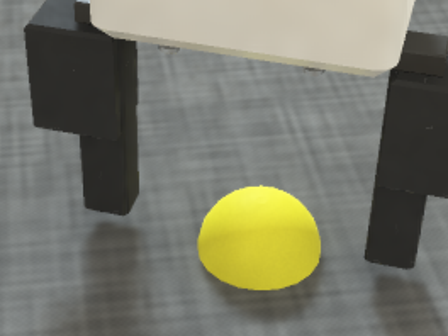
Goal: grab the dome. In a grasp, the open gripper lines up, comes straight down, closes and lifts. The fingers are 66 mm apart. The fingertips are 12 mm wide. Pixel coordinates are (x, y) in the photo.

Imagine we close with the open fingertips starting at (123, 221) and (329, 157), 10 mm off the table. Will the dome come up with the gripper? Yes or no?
No
